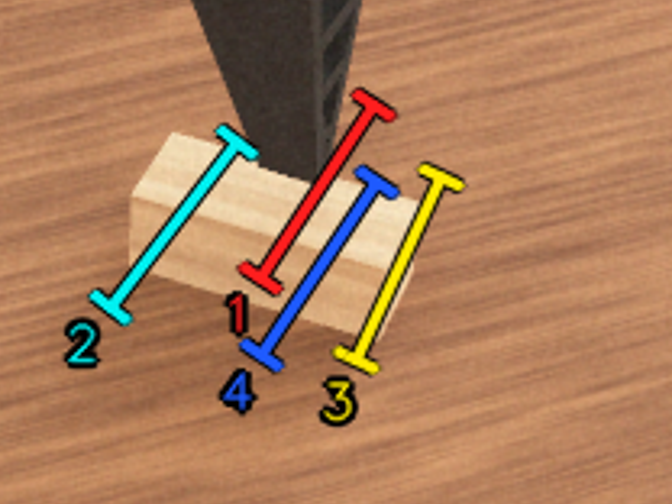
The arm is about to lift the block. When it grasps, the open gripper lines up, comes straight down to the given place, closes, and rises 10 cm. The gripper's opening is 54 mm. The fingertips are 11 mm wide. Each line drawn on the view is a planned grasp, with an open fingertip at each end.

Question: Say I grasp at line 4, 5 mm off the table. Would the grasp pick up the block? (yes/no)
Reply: yes
